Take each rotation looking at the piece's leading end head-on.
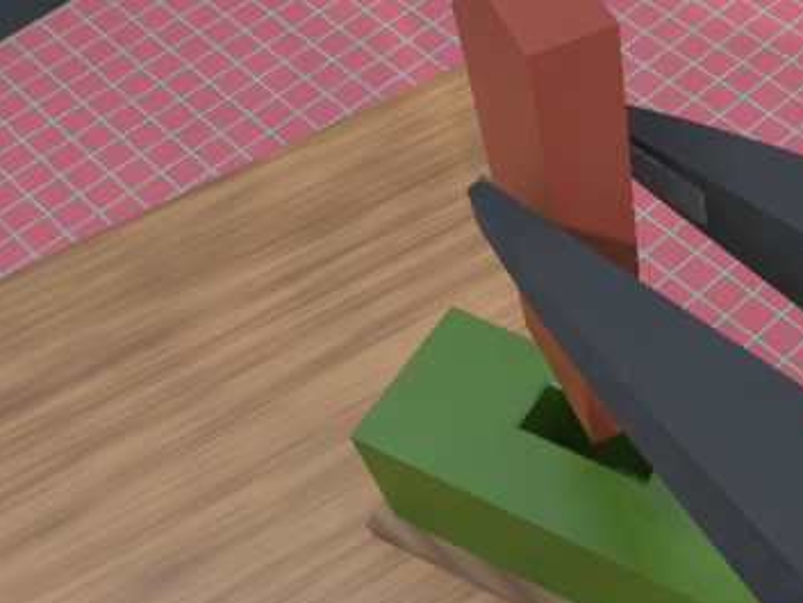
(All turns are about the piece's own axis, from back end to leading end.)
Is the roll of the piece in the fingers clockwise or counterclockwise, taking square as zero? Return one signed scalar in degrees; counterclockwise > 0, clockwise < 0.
19
